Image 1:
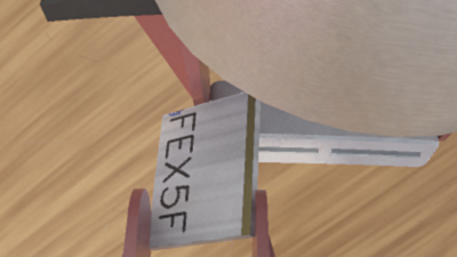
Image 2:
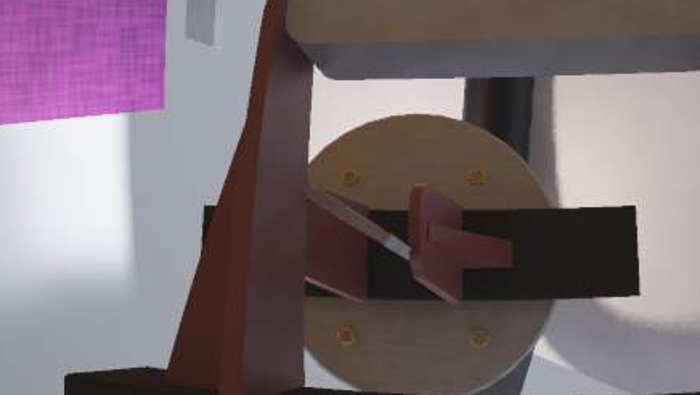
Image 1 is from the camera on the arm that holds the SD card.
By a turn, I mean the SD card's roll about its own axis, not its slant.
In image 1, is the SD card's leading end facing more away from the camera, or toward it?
Away

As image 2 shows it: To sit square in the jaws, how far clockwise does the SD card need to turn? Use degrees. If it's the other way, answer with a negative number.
-30.5

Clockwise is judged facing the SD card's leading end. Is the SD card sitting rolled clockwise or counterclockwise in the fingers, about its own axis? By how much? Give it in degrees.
30.5° clockwise

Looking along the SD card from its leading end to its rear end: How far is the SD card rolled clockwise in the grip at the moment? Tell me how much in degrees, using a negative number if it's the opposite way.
30.5
